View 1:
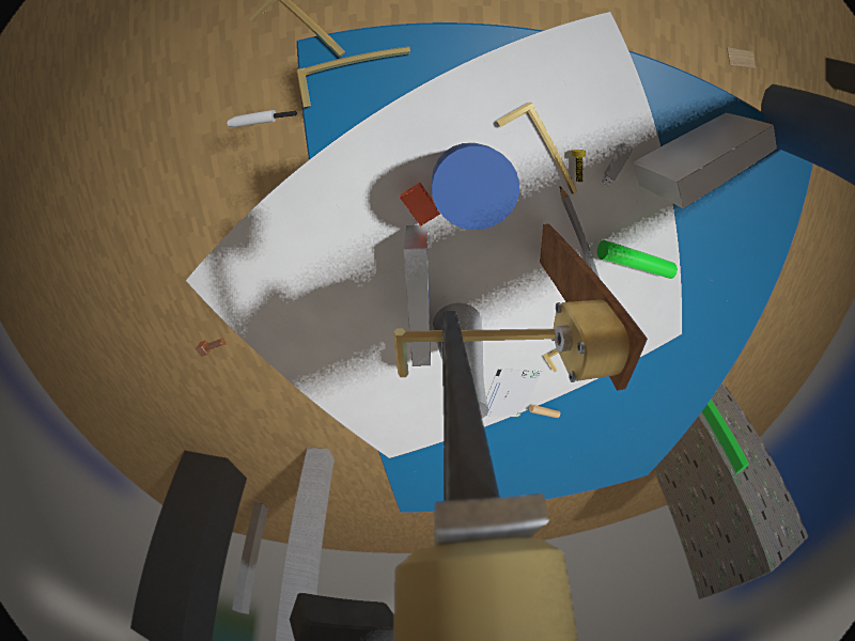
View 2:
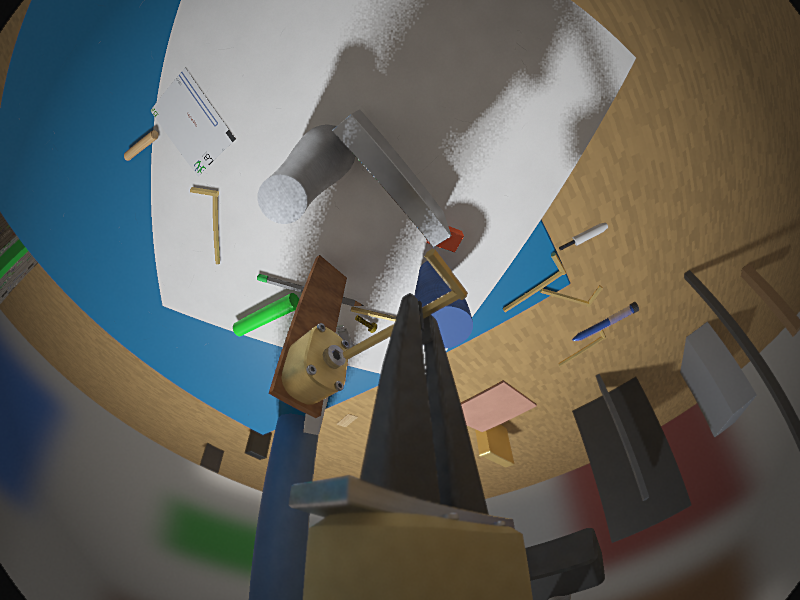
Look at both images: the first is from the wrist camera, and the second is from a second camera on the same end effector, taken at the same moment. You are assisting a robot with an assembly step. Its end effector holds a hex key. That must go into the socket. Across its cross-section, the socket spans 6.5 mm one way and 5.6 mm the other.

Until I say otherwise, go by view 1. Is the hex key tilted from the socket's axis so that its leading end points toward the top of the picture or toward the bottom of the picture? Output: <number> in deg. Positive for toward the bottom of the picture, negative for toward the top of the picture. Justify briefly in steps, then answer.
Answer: Leading end at (553, 333)
50 mm back along its center line: (456, 335)
If it were straight, that would be at (456, 342)
The difference has a component of 6.6 px toward the top of the picture
At about 2.06 px/mm, that's 6.6 / 2.06 = 3.2 mm
Its rear end leans asin(3.2 / 50) = 4° that way, so its leading end points toward the bottom of the picture
So: 4
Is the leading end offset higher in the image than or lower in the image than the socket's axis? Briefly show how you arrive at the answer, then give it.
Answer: Leading end at (553, 333), socket at (558, 339)
Gap along the axis ≈ 3.3 mm
Pushed straight in, it lands at (559, 333)
Its miss has a component of 5.8 px toward the top of the picture
Scale that way ≈ 1.94 px/mm
Offset = 5.8 / 1.94 = 3.0 mm
So: higher
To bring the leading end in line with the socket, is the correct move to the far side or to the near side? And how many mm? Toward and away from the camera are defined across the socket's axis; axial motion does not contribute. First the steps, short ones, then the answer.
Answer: View 1: leading end at (553, 333), socket at (558, 339)
View 2: leading end at (345, 355), socket at (337, 355)
Let g be the gap along the axis, d the offset away from view 1's camera, and s the offset downward in view 1
s ≈ -3.0 mm
In view 1 it looks 2.2 mm out along the axis: 0.93 g + 0.36 d = 2.2
In view 2 it looks 3.0 mm across the axis (down is positive): -0.97 d - 0.23 s = 3.0
Solving: g = 3.3 mm, d = -2.4 mm
So: 2.4 mm to the far side
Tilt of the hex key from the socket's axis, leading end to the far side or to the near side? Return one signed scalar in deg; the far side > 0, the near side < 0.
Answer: 2
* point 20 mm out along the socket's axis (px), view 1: (522, 342)
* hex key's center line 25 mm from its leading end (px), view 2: (377, 337)
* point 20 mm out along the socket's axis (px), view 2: (360, 340)
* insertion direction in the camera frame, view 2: [-0.76, 0.51, 0.40]
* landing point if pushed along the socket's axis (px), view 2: (342, 357)
